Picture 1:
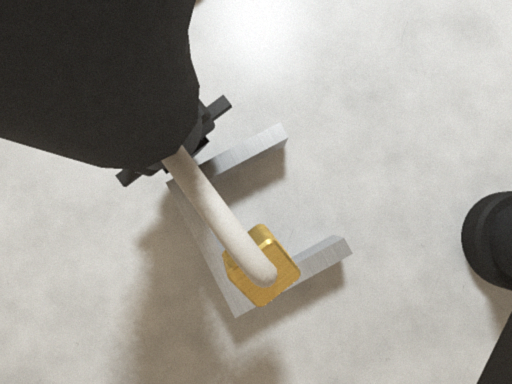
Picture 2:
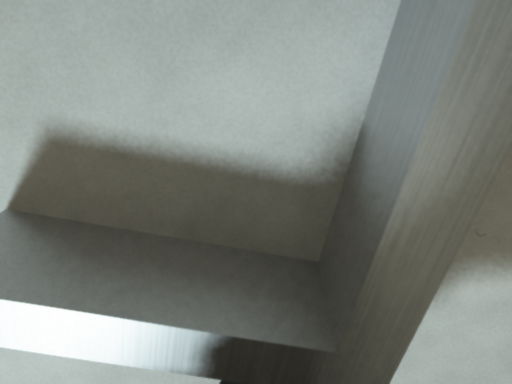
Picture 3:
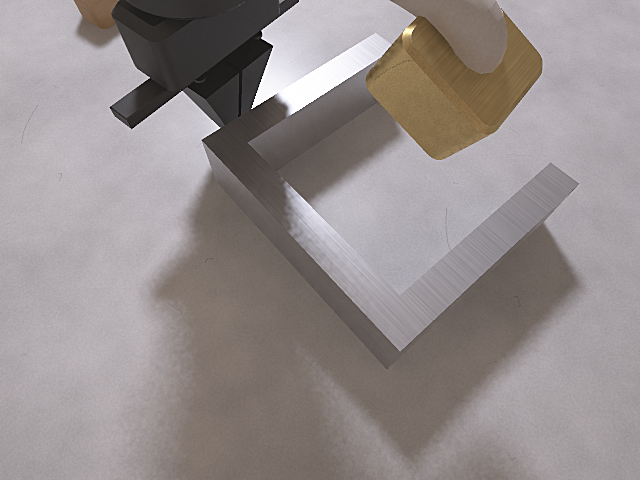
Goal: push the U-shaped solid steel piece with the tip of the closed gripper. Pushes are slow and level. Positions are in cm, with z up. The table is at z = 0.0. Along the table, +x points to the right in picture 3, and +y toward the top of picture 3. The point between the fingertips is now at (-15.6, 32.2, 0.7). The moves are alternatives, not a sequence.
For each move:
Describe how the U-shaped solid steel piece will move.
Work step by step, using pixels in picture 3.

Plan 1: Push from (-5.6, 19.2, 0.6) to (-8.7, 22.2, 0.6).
Center of mass: (358, 199)
Path: (453, 377) to (370, 306)
Looking along the push, its line passes 3.2 cm left of the center of mass.
Pushing on the left turns it clockwise.
Answer: It slides, and turns clockwise by about 5° (seen from above).

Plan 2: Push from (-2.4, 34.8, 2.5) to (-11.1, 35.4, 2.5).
Center of mass: (358, 199)
Path: (483, 62) to (317, 54)
Looking along the push, its line passes 8.3 cm right of the center of mass.
Pushing on the right turns it counterclockwise.
Answer: It slides, and turns counterclockwise by about 20° (seen from above).

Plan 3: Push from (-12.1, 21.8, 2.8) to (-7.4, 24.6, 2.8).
Center of mass: (358, 199)
Path: (288, 296) to (405, 231)
Looking along the push, its line passes 2.9 cm right of the center of mass.
Pushing on the right turns it counterclockwise.
Answer: It slides, and turns counterclockwise by about 25° (seen from above).

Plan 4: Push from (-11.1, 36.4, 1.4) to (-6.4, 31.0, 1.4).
Center of mass: (358, 199)
Path: (317, 57) to (410, 134)
Looking along the push, its line passes 4.8 cm left of the center of mass.
Pushing on the left turns it clockwise.
Answer: It slides, and turns clockwise by about 25° (seen from above).

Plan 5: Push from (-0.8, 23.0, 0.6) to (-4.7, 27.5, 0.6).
Center of mass: (358, 199)
Path: (548, 289) to (448, 202)
Looking along the push, its line passes 3.7 cm right of the center of mass.
Pushing on the right turns it counterclockwise.
Answer: It slides, and turns counterclockwise by about 15° (seen from above).
